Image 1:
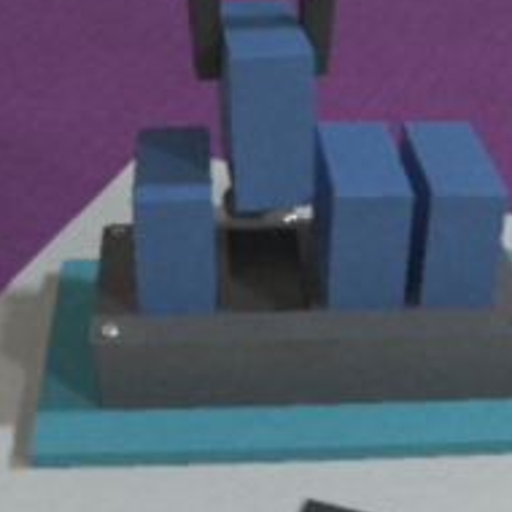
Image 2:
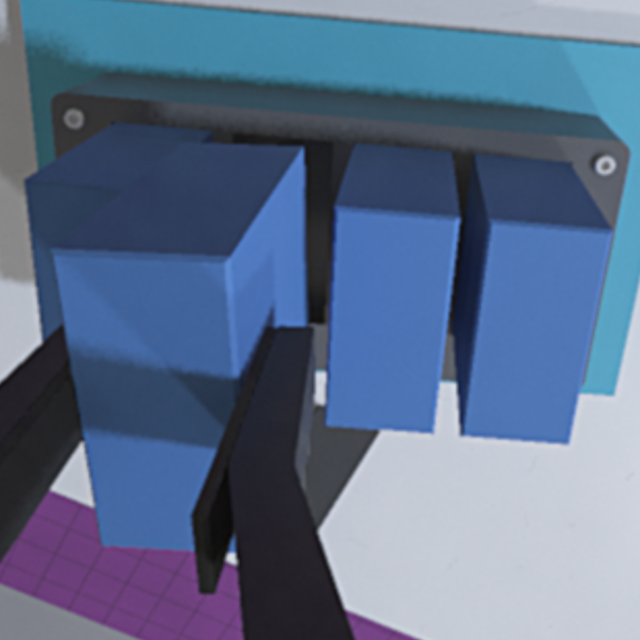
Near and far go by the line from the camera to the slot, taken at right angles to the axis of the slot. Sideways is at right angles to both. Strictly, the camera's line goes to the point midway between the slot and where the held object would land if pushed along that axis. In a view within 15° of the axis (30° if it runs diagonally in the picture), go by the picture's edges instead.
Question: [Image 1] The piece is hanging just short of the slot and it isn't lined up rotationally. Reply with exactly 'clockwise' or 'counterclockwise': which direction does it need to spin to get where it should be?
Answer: clockwise
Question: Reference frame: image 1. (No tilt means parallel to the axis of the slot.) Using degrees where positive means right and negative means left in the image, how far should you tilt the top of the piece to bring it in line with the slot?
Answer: 2°
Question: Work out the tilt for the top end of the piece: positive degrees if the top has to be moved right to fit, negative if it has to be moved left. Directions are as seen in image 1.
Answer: +2°
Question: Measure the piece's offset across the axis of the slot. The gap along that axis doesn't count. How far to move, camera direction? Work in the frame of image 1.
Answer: 7 mm toward the camera.
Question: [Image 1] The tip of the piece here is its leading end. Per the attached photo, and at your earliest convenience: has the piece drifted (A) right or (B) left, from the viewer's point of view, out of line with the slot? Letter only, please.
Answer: B
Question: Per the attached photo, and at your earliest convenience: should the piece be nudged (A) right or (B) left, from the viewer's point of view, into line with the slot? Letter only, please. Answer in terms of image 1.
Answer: A
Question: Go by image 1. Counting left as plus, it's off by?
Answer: 1 mm
